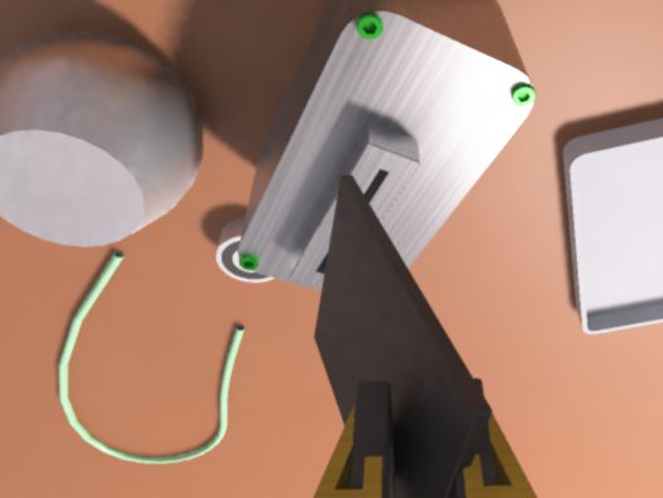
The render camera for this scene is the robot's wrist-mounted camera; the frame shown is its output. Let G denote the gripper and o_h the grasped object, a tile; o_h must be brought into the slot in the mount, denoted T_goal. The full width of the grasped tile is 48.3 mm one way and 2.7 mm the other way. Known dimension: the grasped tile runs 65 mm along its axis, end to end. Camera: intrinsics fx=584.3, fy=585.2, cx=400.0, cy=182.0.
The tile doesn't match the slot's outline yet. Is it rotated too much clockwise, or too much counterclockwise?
It's rotated too much counterclockwise.
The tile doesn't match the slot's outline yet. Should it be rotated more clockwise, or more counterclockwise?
It should be rotated more clockwise.
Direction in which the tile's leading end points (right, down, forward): [-0.36, -0.51, 0.78]
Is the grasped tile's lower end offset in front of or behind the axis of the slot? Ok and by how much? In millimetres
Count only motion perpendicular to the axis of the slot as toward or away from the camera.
In front, 21.0 mm
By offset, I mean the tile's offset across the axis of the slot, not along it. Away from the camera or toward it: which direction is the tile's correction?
Away from the camera.
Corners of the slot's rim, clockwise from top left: (379, 168), (389, 172), (323, 274), (315, 271)
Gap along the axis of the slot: 33.0 mm
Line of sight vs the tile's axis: 42°
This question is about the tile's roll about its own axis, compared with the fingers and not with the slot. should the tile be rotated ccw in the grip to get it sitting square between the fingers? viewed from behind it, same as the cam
yes
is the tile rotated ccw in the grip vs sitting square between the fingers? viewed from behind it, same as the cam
no
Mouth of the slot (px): (349, 225)
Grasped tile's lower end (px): (331, 261)
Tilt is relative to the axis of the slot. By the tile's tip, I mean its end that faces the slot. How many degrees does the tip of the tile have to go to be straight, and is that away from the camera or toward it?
10°, toward the camera
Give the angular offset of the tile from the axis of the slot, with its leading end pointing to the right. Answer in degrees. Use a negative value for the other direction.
-18
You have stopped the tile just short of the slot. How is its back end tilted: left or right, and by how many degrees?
Right, 18°
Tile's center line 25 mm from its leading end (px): (363, 335)
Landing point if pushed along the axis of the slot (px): (336, 172)
